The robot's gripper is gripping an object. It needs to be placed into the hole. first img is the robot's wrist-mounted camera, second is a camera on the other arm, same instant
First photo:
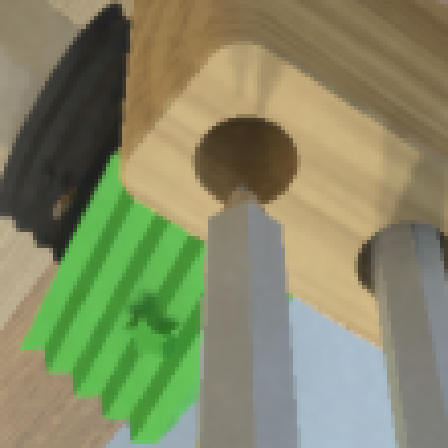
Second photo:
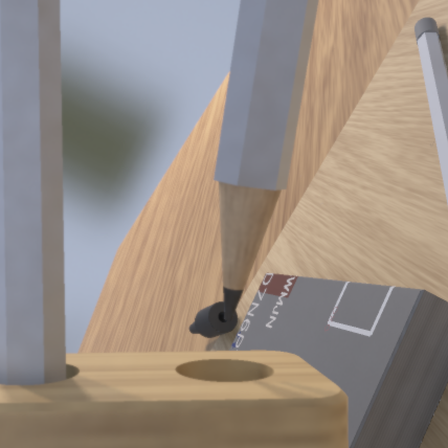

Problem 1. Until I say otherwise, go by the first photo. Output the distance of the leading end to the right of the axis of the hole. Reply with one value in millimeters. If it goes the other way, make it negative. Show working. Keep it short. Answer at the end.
Leading end at x=242, y=188, hole at x=246, y=162
Gap along the axis ≈ 6.1 mm
Pushed straight in, it lands at x=241, y=160
Its miss has a component of 4.7 px left
Scale that way ≈ 8.82 px/mm
Offset = 4.7 / 8.82 = 0.5 mm
Answer: -0.5

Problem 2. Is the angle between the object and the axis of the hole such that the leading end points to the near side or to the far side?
far side
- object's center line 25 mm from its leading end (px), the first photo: x=243, y=269
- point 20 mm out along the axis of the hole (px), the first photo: x=249, y=259
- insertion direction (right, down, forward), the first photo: [-0.04, -0.54, 0.84]
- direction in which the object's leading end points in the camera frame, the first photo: [-0.03, -0.35, 0.94]
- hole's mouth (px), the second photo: x=224, y=369
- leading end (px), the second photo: x=228, y=319
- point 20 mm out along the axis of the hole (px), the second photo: x=222, y=206
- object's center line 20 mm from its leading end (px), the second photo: x=254, y=156
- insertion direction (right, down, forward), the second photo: [0.02, 1.00, 0.01]
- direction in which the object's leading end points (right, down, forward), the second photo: [-0.12, 0.98, 0.18]
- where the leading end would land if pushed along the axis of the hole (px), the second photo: x=228, y=369

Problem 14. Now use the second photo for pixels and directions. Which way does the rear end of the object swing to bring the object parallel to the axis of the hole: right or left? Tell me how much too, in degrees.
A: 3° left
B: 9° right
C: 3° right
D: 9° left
D
